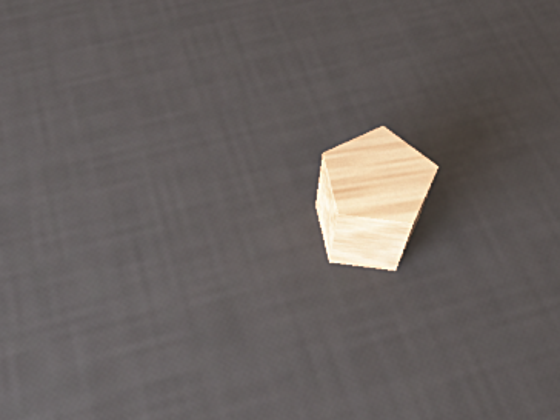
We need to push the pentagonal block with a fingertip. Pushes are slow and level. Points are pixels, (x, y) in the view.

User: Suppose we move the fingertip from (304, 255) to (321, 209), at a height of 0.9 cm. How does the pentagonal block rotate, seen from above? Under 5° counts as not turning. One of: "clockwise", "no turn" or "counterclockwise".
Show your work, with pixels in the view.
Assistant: In the view, it goes mostly up.
The center of mass is at (372, 202). Projected to the push's height, it's at (368, 216).
The push's line passes left of the center of mass.
Pushing up, left of the center of mass, turns it clockwise.
Answer: clockwise
